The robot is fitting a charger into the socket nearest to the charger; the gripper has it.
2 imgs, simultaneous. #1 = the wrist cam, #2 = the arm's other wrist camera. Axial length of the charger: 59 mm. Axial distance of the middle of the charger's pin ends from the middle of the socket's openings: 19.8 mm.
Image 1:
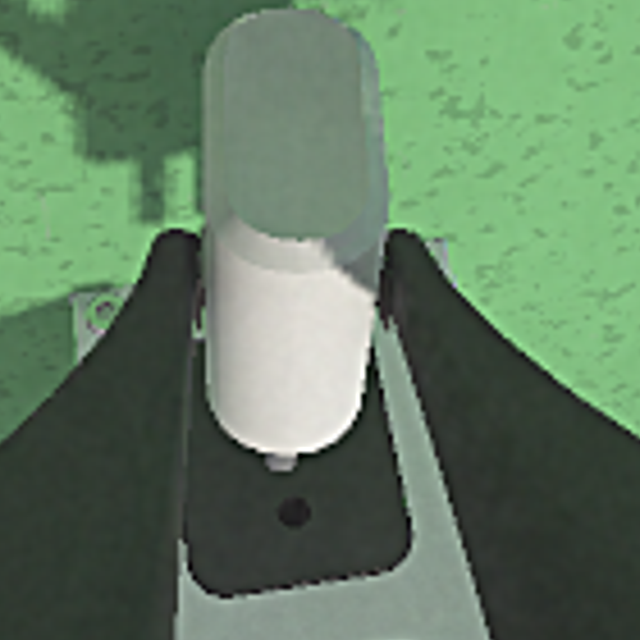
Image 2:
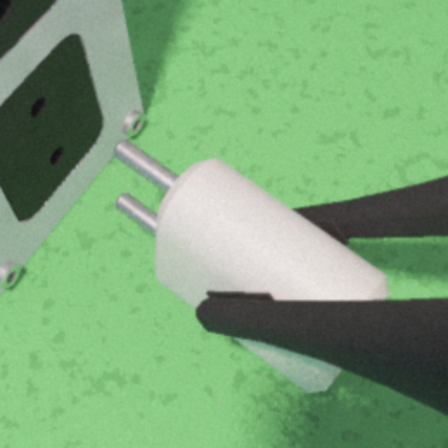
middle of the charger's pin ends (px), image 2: (119, 174)
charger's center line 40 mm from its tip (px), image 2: (276, 287)
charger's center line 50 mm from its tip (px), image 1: (291, 169)
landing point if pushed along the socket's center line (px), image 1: (284, 450)

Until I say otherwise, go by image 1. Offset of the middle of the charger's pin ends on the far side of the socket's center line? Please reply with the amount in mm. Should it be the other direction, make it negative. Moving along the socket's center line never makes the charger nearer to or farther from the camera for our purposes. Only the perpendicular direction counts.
-0.1

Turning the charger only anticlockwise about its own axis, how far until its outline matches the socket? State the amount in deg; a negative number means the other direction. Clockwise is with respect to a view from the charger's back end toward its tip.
7

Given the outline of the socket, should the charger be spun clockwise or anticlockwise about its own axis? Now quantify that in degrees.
anticlockwise, 7 degrees
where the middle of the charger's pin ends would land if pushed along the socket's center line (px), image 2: (47, 132)
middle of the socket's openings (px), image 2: (48, 132)
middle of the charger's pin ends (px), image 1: (279, 393)

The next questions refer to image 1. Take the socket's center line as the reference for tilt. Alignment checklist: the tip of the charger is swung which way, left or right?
left

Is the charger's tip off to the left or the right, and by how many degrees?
The left, 4°
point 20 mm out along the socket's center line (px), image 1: (278, 391)
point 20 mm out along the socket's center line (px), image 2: (120, 174)

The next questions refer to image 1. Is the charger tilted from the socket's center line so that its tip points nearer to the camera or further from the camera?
nearer

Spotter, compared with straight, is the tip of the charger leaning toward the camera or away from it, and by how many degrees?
Toward the camera, 4°
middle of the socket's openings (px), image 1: (283, 449)

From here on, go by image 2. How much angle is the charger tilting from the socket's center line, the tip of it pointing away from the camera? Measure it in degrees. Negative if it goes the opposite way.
-1
